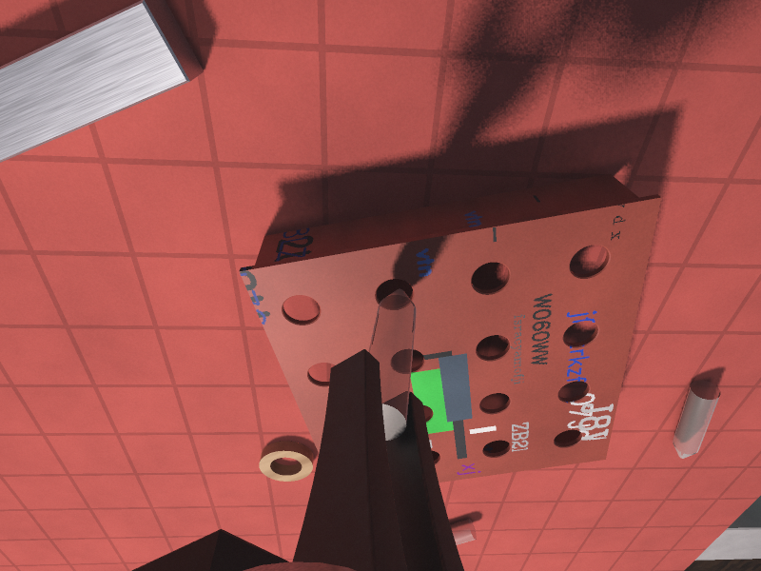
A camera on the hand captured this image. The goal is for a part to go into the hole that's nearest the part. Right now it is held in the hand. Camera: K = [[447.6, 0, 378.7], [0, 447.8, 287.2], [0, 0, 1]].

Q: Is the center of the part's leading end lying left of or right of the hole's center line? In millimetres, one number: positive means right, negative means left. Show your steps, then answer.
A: Leading end at (399, 292), hole at (394, 294)
Gap along the axis ≈ 0.4 mm
Pushed straight in, it lands at (399, 292)
Its miss has a component of 5.4 px right
Scale that way ≈ 2.93 px/mm
Offset = 5.4 / 2.93 = 1.8 mm
So: 1.8

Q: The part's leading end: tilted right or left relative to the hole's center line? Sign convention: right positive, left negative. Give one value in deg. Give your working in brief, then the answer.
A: Leading end at (399, 292)
50 mm back along its center line: (383, 399)
If it were straight, that would be at (416, 411)
The difference has a component of 30.6 px left
At about 4.03 px/mm, that's 30.6 / 4.03 = 7.6 mm
Its back end leans asin(7.6 / 50) = 9° that way, so its leading end points right
So: 9

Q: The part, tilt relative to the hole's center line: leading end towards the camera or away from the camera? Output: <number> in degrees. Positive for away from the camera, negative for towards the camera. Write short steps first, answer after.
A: Leading end at (399, 292)
50 mm back along its center line: (383, 399)
If it were straight, that would be at (416, 411)
The difference has a component of 13.0 px towards the camera
At about 2.63 px/mm, that's 13.0 / 2.63 = 4.9 mm
Its back end leans asin(4.9 / 50) = 6° that way, so its leading end points away from the camera
So: 6
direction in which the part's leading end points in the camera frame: [0.12, -0.52, 0.85]
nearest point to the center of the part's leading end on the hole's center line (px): (394, 295)
